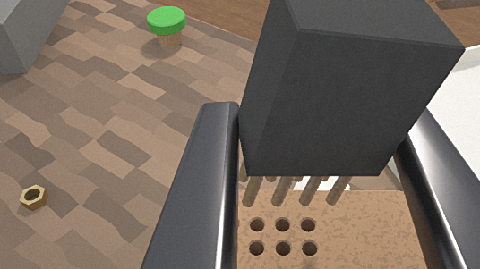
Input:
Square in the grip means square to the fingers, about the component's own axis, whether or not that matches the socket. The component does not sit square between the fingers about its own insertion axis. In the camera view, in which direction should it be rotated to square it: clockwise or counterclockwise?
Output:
Clockwise
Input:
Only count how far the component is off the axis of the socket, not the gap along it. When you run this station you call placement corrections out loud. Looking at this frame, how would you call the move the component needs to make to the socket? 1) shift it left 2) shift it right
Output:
1
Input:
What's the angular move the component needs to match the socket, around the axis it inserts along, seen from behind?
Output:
12 degrees clockwise
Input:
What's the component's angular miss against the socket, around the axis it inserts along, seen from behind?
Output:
12 degrees counterclockwise
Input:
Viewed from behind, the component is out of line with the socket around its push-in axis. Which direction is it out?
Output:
Counterclockwise
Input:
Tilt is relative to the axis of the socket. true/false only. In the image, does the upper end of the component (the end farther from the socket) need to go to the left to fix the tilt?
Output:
true
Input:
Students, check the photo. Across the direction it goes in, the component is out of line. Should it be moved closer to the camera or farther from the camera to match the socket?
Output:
Closer
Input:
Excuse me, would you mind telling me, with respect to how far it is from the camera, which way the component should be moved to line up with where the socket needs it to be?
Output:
Nearer the camera
